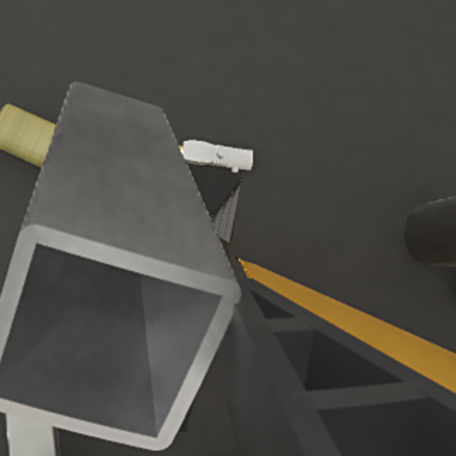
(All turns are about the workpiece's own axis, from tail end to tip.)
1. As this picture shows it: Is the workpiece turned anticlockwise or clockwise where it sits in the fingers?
Clockwise
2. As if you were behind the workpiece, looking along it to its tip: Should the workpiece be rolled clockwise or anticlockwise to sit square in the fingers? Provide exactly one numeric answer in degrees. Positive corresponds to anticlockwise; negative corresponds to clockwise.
17
